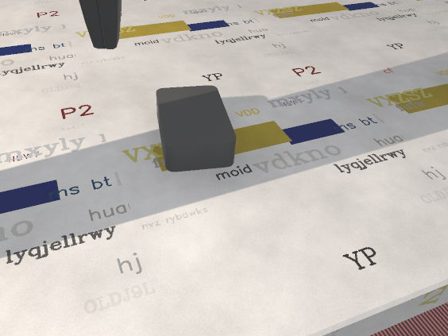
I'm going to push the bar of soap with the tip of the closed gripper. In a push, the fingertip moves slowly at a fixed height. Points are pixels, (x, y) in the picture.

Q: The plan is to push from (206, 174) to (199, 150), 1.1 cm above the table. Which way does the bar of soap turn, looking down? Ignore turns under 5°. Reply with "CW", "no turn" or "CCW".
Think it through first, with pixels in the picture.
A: In the picture, it goes mostly up.
The center of mass is at (193, 125).
The push's line passes through the center of mass.
Pushing up, through the center of mass, slides it with almost no turn.
Answer: no turn
